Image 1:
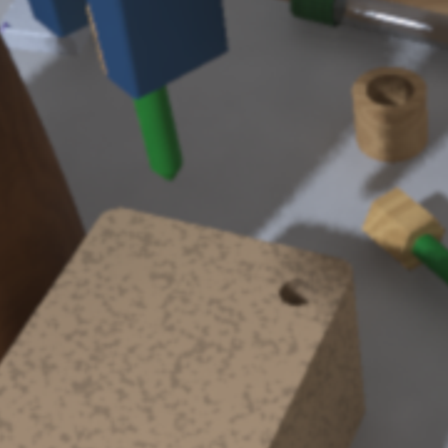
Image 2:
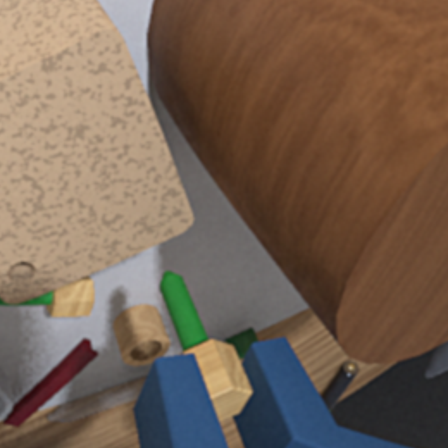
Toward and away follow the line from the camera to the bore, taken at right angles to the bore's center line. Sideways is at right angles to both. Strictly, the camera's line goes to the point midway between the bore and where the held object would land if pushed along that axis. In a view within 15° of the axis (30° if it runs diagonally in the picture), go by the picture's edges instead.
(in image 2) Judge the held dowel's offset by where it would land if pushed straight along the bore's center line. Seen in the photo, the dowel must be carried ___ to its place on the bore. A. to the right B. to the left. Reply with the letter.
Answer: B
